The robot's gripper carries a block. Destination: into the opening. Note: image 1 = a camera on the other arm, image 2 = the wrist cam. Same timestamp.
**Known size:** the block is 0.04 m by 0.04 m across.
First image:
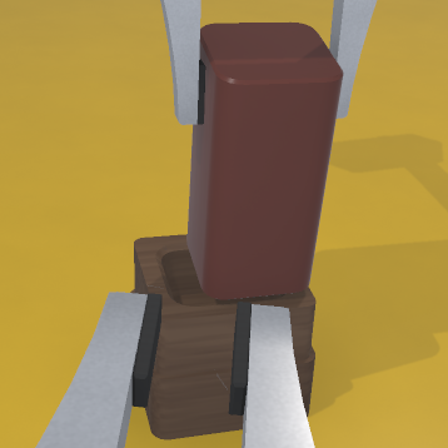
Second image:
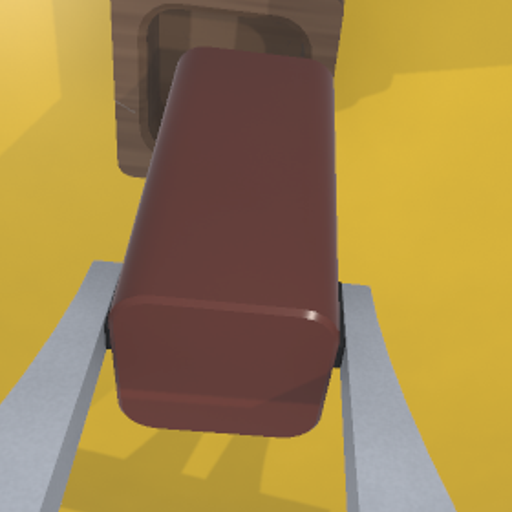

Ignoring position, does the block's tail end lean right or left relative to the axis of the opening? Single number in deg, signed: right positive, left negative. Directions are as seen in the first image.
2
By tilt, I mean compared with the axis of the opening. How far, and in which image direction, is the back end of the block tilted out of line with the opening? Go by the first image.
2° to the right
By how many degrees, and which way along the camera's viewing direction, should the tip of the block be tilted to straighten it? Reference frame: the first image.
7° toward the camera
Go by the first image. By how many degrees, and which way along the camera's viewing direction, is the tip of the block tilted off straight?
7° away from the camera
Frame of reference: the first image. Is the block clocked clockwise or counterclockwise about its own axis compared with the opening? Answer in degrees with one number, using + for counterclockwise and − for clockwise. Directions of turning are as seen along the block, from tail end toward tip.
0
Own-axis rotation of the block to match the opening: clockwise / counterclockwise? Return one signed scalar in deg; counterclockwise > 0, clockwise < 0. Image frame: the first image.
0
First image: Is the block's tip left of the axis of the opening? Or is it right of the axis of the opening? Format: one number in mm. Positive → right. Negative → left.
9.3
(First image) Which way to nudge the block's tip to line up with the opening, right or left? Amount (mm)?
9.3 mm left
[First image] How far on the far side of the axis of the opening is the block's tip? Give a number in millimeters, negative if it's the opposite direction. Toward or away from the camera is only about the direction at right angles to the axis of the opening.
-1.7
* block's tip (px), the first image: (247, 263)
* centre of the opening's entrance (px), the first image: (221, 270)
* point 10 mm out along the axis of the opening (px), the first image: (222, 247)
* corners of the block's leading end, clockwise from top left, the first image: (186, 236), (283, 228), (311, 291), (207, 301)
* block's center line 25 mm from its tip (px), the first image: (253, 207)
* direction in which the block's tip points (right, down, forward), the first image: [-0.12, 0.76, 0.64]
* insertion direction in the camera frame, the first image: [-0.08, 0.84, 0.54]
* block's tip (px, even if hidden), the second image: (252, 119)
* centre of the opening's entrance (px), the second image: (223, 93)
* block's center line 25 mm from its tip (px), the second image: (246, 177)
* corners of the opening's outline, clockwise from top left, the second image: (144, 7), (308, 27), (290, 168), (147, 152)
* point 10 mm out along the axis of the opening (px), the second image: (219, 110)
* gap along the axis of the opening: 4.8 mm
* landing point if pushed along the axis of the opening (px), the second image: (253, 111)
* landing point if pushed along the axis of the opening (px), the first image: (246, 274)
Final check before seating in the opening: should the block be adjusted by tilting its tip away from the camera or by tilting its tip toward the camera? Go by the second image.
It should be adjusted by tilting its tip 8° away from the camera.
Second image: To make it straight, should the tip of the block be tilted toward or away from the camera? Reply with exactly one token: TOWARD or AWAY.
AWAY
